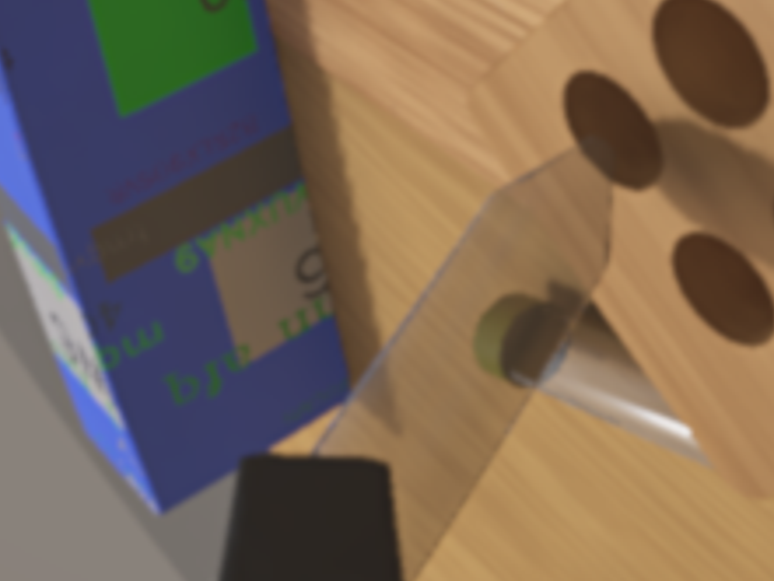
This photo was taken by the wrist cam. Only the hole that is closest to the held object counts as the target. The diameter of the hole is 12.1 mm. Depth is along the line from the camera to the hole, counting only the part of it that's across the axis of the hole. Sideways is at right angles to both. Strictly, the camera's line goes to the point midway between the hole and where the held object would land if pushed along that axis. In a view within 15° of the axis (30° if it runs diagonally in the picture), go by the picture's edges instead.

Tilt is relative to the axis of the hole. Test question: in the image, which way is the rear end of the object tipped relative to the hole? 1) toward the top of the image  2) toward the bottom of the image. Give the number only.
2
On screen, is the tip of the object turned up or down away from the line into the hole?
up
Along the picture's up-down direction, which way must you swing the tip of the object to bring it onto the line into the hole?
Downward
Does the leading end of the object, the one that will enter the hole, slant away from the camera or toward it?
away
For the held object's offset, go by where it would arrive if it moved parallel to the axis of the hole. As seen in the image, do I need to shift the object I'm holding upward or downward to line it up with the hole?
upward
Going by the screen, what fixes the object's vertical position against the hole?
Bring it higher
